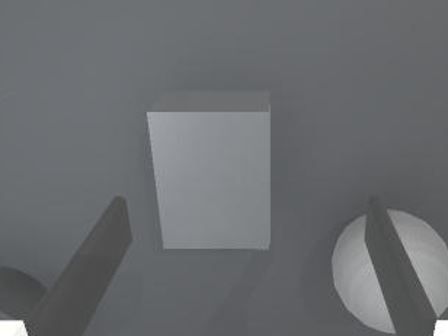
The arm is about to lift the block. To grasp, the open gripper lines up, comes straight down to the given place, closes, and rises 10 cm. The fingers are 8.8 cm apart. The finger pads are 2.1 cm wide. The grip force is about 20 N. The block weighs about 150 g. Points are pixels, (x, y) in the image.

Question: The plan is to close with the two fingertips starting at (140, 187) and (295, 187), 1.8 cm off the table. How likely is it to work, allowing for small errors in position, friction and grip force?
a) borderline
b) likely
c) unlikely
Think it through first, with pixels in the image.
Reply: Way in: clear.
The fingers overlap it by 1.8 cm from their tips.
Width at the pads: 5.7 cm
Once gripped, the pads press on it head-on.
Weight: about 150 g
Center of mass: (217, 169), 1.2 cm horizontally from the middle of where it's gripped
The pads can hold that.
Answer: b
